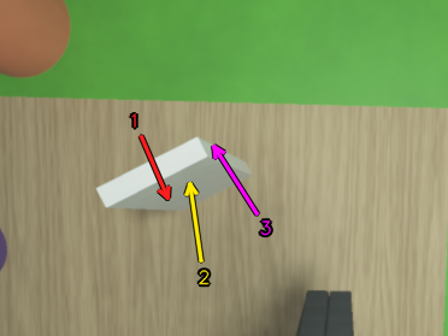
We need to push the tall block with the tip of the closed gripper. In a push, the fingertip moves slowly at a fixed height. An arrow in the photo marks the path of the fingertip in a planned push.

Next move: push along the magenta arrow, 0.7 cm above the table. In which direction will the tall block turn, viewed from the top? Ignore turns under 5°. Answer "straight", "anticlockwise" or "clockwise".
anticlockwise
